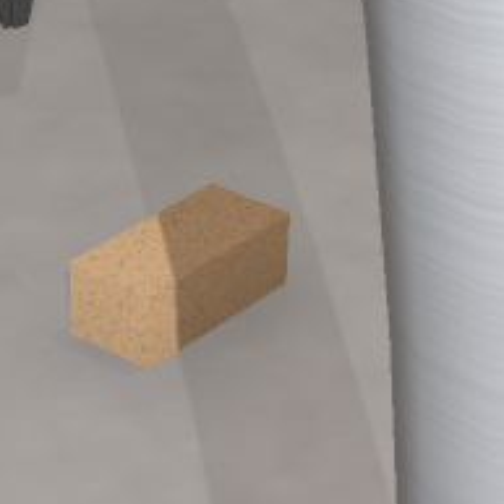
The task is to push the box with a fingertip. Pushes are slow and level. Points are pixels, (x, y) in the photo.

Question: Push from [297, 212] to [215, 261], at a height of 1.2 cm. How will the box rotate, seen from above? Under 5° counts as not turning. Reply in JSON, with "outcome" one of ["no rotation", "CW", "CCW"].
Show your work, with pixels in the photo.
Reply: In the photo, it goes mostly left.
The center of mass is at [181, 272]. Projected to the push's height, it's at [181, 281].
The push's line passes through the center of mass.
Pushing left, through the center of mass, slides it with almost no turn.
Answer: {"outcome": "no rotation"}
